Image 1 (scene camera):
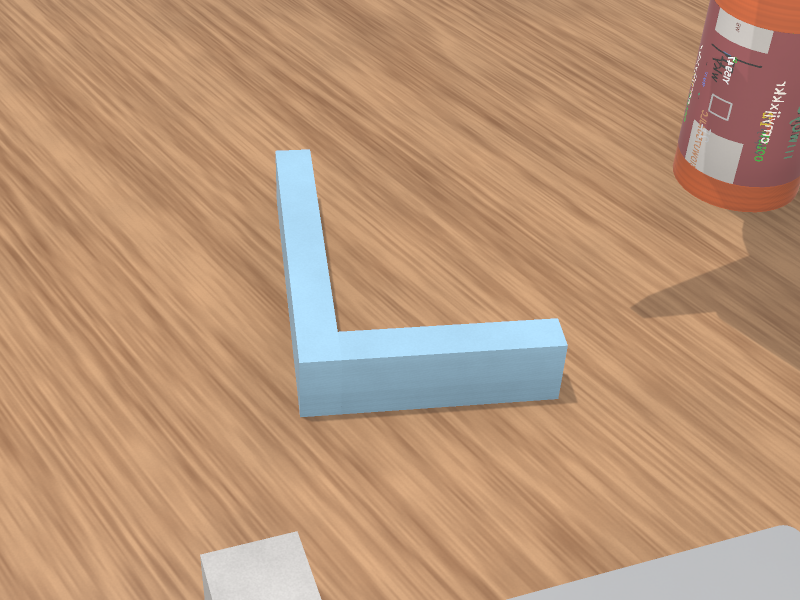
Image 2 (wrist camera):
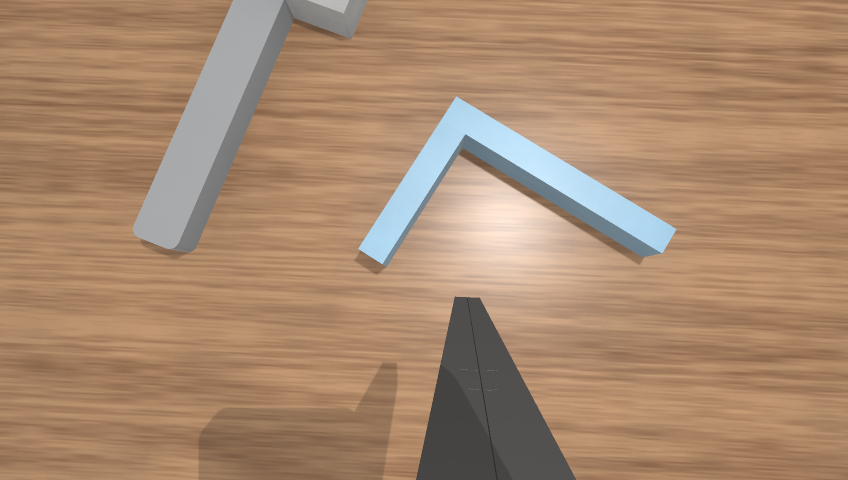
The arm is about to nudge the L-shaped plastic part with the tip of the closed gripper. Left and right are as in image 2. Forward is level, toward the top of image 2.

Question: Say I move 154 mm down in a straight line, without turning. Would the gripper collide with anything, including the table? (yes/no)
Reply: no
